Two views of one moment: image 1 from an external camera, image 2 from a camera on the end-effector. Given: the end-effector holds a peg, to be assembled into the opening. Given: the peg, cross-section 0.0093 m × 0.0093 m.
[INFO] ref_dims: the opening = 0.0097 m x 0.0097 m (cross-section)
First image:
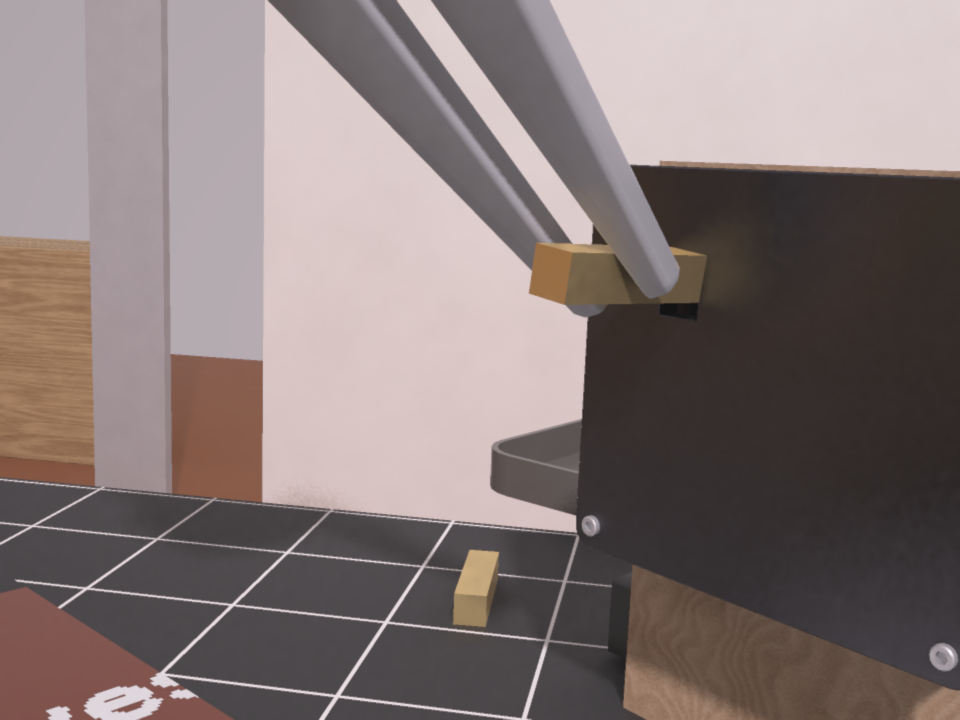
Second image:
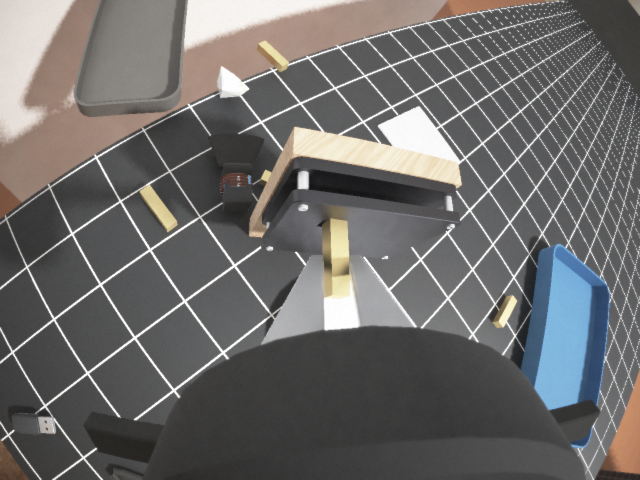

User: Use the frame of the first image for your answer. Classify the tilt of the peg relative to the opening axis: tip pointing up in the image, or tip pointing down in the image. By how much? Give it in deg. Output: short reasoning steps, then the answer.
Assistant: Tip at x=684, y=274
30 mm back along its center line: x=578, y=273
If it were straight, that would be at x=578, y=280
The difference has a component of 6.7 px up in the image
At about 5.53 px/mm, that's 6.7 / 5.53 = 1.2 mm
Its tail end leans asin(1.2 / 30) = 2° that way, so its tip points down in the image
Answer: 2° down
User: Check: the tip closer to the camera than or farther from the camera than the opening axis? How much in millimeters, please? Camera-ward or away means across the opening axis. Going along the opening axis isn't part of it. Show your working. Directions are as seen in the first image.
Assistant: The first image: tip at x=684, y=274, opening at x=678, y=293
The second image: tip at x=334, y=222, opening at x=329, y=224
Let g be the gap along the axis, d the offset away from the first image's camera, and s the offset downward in the first image
s ≈ -3.7 mm
In the first image it looks -1.4 mm out along the axis: 0.64 g + 0.77 d + 0.01 s = -1.4
In the second image it looks -0.7 mm out along the axis: 0.95 g - 0.06 d + 0.31 s = -0.7
Solving: g = 0.3 mm, d = -2.1 mm
Answer: 2.1 mm closer
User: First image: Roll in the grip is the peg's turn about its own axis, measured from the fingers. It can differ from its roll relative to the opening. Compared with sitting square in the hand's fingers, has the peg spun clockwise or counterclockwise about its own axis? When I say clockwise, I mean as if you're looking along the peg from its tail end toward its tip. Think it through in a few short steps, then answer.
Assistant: Across its tip, its midline runs from x=680, y=297 to x=688, y=251
Square in the fingers, that would run from x=688, y=297 to x=680, y=251
So it's rolled about 25° clockwise
Answer: Clockwise
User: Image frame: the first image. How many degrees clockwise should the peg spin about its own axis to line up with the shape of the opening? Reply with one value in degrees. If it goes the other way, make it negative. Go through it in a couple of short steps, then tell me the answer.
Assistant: Across its tip, its midline runs from x=680, y=297 to x=688, y=251
Matched to the opening, that would run from x=682, y=297 to x=686, y=250
So it's rolled about 6° clockwise
Answer: -6
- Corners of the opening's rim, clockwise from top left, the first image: x=661, y=267, x=699, y=271, x=696, y=320, x=658, y=314
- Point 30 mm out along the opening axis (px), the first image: x=572, y=301
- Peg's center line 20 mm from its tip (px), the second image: x=335, y=261
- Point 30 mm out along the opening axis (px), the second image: x=329, y=283
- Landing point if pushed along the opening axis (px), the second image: x=334, y=222
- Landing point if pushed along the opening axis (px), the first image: x=685, y=274
